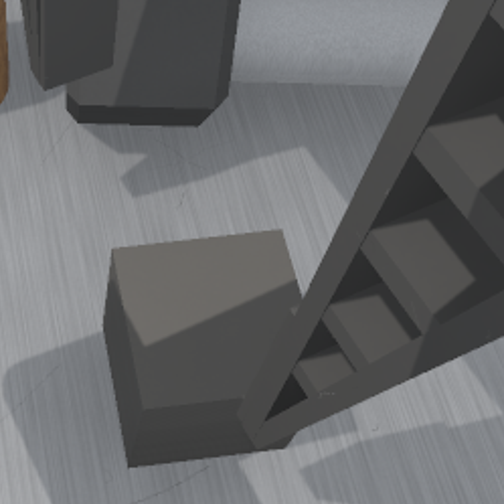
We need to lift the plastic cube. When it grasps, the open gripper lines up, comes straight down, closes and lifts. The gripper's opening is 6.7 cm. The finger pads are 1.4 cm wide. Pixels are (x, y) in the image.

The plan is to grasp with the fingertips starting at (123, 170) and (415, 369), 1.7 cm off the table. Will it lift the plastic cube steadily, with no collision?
No.
